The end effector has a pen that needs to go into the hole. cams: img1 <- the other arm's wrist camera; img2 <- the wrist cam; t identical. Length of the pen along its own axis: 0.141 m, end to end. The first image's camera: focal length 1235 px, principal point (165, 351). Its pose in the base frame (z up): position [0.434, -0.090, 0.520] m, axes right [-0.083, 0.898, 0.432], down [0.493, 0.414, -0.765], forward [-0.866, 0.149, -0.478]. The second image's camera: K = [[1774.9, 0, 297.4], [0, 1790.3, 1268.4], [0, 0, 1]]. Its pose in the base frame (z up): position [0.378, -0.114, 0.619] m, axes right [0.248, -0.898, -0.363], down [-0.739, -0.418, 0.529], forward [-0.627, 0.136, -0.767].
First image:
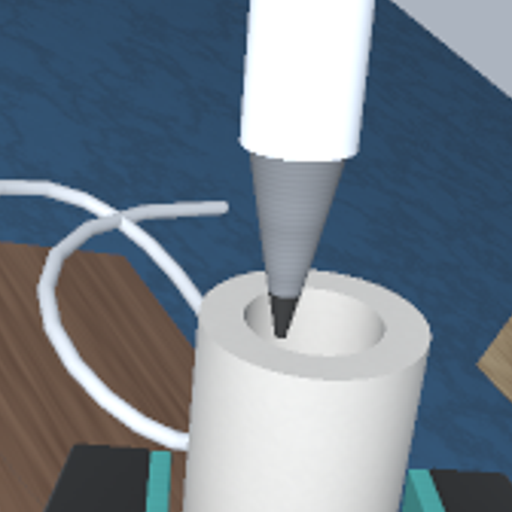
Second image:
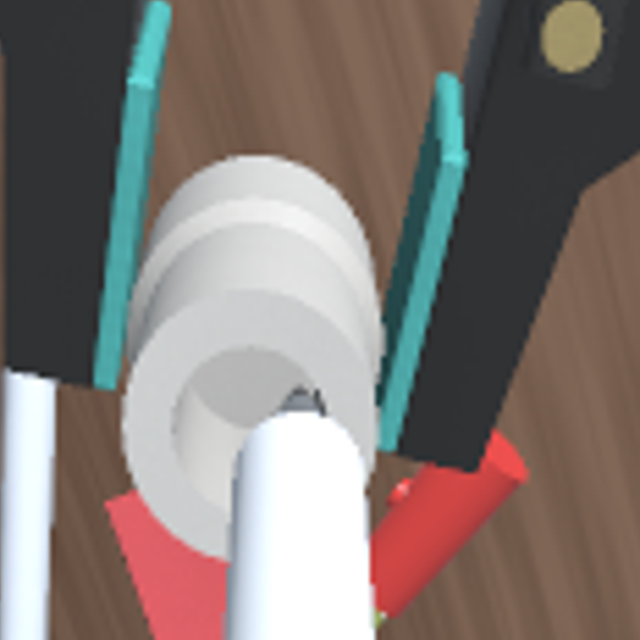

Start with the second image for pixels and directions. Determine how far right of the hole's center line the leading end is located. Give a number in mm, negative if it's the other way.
+3.9
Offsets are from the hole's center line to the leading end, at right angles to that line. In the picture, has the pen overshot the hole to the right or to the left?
It has overshot to the right.
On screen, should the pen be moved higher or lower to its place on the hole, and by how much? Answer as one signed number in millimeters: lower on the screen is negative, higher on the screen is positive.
-3.0 mm
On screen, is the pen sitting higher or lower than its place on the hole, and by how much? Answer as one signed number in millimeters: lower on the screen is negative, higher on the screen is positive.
+3.0 mm
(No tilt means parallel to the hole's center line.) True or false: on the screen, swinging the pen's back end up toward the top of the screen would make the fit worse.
False
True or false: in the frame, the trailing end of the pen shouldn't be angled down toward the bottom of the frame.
True
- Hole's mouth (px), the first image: (314, 320)
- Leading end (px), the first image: (280, 336)
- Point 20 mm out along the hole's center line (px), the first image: (343, 103)
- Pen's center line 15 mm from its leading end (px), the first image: (296, 167)
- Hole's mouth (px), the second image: (250, 432)
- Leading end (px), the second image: (298, 392)
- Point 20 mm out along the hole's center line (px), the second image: (246, 514)
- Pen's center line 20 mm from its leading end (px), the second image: (298, 498)
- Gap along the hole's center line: 0.2 mm
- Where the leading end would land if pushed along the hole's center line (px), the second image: (298, 391)
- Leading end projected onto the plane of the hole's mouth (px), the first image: (280, 338)
